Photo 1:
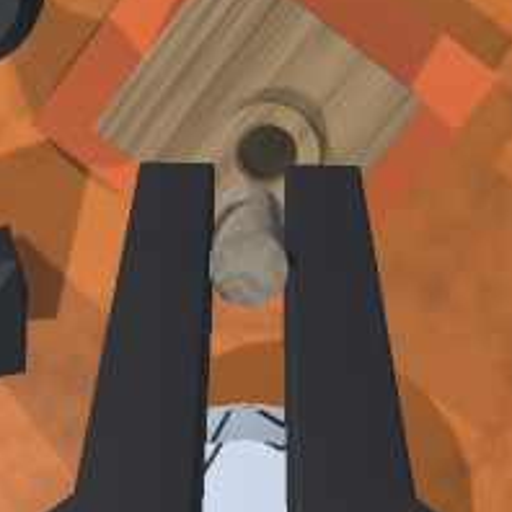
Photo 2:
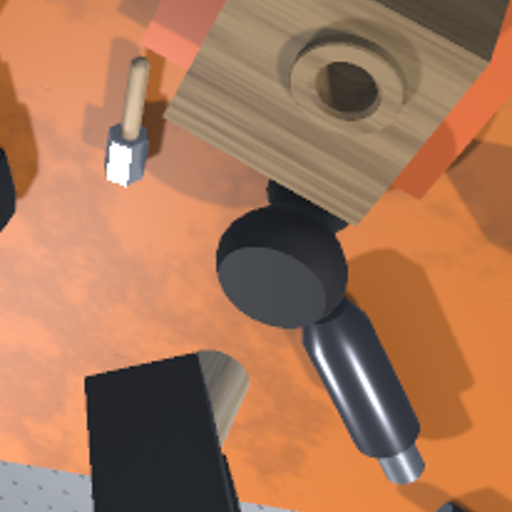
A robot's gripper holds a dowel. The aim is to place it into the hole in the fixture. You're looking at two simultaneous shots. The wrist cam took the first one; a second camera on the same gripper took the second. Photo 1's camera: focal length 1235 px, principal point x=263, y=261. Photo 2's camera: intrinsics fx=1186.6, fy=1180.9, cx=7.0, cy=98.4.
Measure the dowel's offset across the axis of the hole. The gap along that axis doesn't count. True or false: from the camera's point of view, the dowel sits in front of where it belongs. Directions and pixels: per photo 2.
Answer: False
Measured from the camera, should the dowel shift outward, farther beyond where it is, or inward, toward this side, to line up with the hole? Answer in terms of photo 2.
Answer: Inward
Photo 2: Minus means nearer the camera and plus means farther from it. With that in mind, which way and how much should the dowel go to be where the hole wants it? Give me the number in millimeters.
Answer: -0.8 mm
